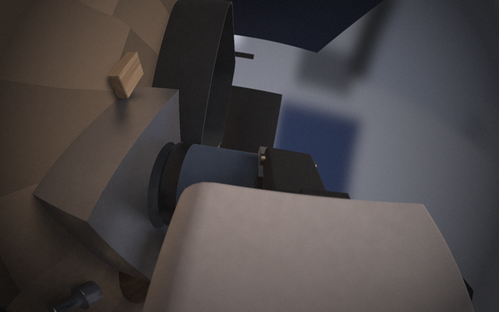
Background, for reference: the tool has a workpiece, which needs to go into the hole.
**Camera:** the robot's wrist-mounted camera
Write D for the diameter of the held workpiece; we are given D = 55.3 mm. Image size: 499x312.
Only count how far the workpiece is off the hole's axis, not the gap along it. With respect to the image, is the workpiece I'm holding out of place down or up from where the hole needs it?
up

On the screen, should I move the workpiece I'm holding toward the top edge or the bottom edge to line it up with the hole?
bottom

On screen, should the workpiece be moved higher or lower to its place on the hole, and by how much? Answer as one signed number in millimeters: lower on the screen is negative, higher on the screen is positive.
-2.1 mm
